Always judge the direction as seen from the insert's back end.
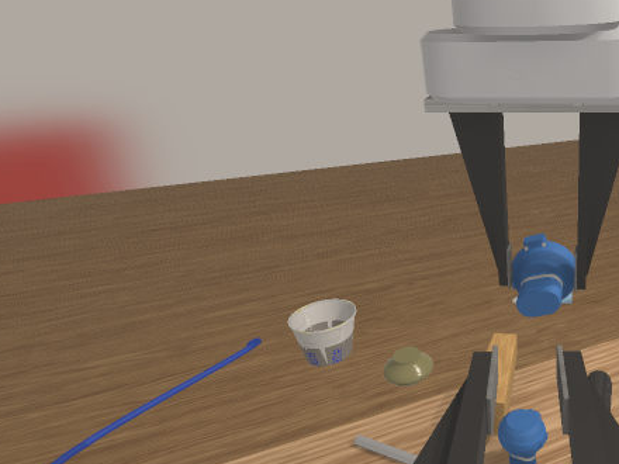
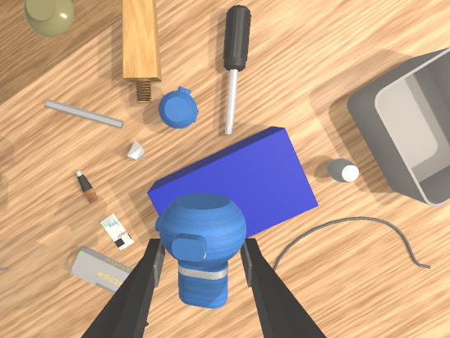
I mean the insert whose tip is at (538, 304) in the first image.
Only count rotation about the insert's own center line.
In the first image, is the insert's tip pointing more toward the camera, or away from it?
Toward

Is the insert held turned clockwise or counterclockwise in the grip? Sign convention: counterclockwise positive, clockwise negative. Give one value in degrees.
-15

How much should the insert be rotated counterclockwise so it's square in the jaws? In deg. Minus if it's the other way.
15
